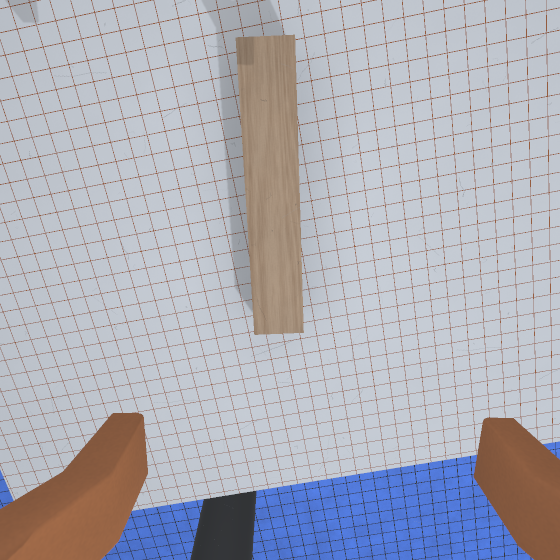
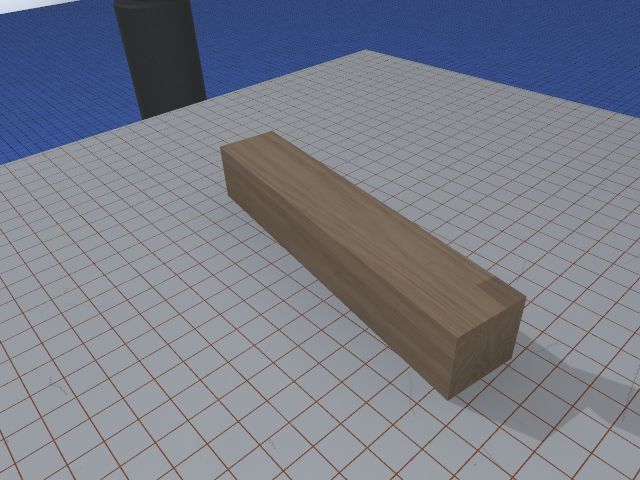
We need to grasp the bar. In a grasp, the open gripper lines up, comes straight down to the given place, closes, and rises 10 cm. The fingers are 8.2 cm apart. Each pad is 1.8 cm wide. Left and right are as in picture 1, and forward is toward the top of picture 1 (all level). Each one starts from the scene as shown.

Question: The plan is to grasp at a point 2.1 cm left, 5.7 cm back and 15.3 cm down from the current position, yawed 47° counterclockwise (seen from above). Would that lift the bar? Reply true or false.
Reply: false

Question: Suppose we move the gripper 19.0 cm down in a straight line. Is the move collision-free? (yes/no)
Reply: no

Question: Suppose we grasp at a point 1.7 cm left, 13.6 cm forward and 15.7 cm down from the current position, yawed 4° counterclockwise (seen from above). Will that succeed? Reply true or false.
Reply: true

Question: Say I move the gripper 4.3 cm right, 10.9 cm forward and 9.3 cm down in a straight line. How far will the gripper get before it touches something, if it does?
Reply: All the way

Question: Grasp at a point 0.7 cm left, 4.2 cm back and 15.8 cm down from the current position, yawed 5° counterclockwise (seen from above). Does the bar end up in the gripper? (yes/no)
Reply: no

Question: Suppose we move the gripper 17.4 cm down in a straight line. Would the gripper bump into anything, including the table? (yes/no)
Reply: yes
